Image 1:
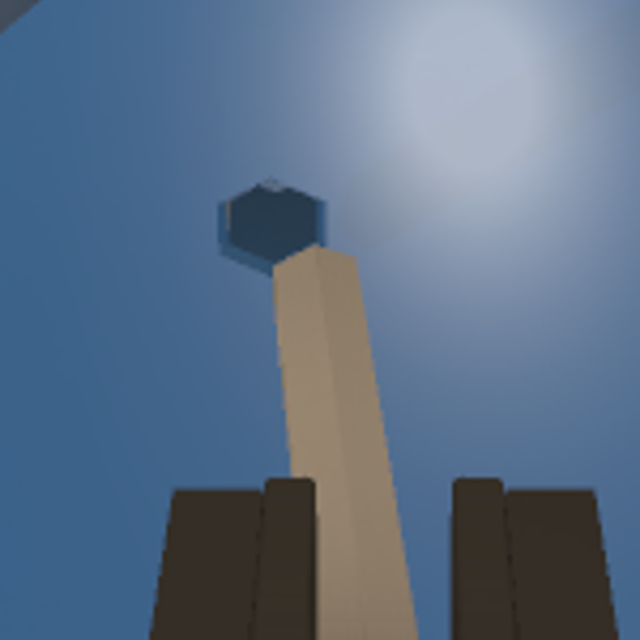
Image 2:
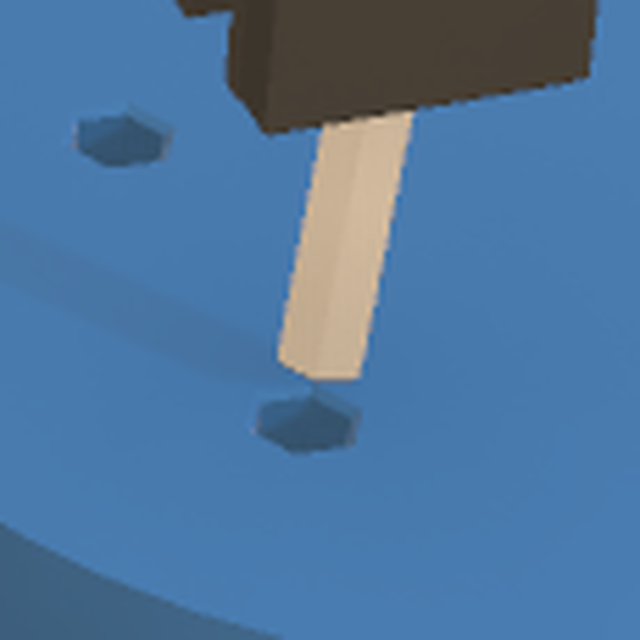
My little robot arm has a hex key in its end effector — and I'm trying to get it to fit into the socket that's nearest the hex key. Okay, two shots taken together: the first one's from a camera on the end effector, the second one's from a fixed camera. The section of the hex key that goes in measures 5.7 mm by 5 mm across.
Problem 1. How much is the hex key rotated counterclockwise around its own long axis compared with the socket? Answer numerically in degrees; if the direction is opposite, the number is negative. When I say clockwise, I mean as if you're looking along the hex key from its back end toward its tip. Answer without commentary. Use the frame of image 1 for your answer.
0
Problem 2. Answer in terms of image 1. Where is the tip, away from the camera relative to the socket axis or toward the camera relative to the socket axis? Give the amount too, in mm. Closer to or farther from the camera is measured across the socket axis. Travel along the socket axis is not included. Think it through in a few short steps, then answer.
Image 1: tip at (313, 274), socket at (272, 228)
Image 2: tip at (319, 363), socket at (303, 418)
Let g be the gap along the axis, d the offset away from image 1's camera, and s the offset to the right in image 1
s ≈ 2.6 mm
In image 1 it looks 2.5 mm out along the axis: 0.66 g + 0.75 d - 0.01 s = 2.5
In image 2 it looks 0.5 mm across the axis (right is positive): 0.91 d - 0.41 s = 0.5
Solving: g = 1.9 mm, d = 1.7 mm
Answer: Away, 1.7 mm
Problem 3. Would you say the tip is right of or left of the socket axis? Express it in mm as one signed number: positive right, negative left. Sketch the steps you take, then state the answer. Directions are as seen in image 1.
Tip at (313, 274), socket at (272, 228)
Gap along the axis ≈ 2.0 mm
Pushed straight in, it lands at (314, 250)
Its miss has a component of 42.2 px right
Scale that way ≈ 16.42 px/mm
Offset = 42.2 / 16.42 = 2.6 mm
Answer: 2.6
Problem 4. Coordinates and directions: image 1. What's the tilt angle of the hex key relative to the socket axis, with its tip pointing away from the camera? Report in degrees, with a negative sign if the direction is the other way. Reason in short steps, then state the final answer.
If it were straight, the hex key would be seen about 43° from end-on
It's seen about 50° from end-on
Its back end leans 50 - 43 = 7° away from the camera, so its tip points toward the camera
Answer: -7
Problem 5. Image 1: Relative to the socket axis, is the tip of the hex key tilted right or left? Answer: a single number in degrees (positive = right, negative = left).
-6
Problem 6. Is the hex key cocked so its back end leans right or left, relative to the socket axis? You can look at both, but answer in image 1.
Right
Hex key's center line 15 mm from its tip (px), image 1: (346, 516)
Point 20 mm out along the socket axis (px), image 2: (341, 138)
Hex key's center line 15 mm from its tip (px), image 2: (364, 137)
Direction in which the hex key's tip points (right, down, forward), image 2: [-0.17, 0.89, 0.42]
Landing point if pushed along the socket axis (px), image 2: (315, 390)
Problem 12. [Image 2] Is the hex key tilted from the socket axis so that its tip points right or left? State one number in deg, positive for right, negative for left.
-3
